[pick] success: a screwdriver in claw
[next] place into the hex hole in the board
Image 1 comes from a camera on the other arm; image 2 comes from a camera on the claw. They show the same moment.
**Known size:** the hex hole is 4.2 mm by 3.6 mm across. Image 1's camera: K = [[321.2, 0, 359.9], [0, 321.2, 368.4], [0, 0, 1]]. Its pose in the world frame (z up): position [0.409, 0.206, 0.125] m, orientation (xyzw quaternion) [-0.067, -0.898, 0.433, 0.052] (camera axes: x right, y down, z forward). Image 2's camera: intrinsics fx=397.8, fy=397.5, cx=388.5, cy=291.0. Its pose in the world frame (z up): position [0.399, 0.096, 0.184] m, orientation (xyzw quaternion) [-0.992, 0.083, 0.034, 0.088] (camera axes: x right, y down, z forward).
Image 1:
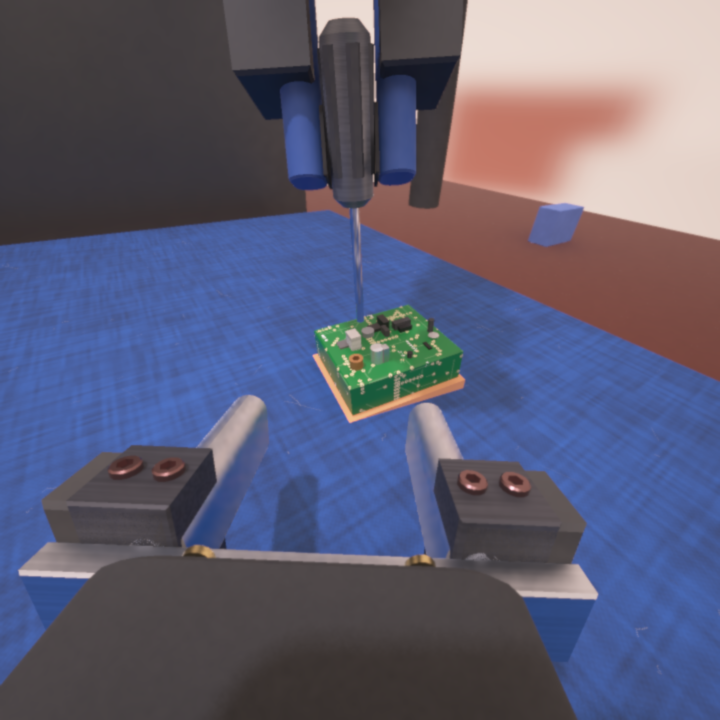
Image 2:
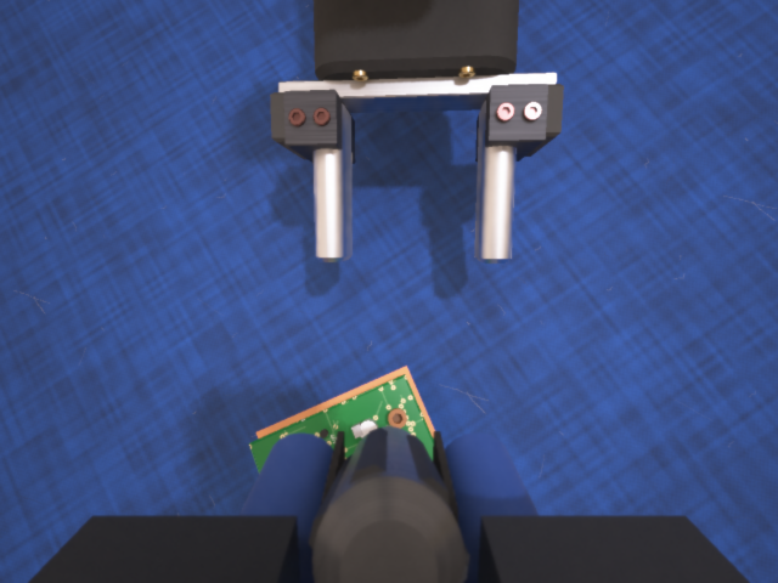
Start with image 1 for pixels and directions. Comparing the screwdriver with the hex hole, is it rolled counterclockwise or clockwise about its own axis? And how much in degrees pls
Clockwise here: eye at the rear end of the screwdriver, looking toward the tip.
Hard to tell from this view: somewhere between 36° clockwise and 6° clockwise. I'd look again from closer, or from another side.
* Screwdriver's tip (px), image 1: (360, 320)
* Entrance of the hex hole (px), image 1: (356, 358)
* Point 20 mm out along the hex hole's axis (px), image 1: (353, 324)
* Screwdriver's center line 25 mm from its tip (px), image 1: (357, 270)
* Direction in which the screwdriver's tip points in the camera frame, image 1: [0.05, 0.76, 0.65]
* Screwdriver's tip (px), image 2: (388, 430)
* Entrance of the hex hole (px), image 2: (397, 418)
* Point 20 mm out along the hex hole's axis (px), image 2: (398, 425)
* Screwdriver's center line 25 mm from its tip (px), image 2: (388, 442)
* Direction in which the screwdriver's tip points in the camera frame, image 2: [0.00, 0.21, 0.98]
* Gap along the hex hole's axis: 21.1 mm
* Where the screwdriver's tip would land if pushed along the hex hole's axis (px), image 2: (388, 422)
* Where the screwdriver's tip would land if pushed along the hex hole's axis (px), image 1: (362, 356)
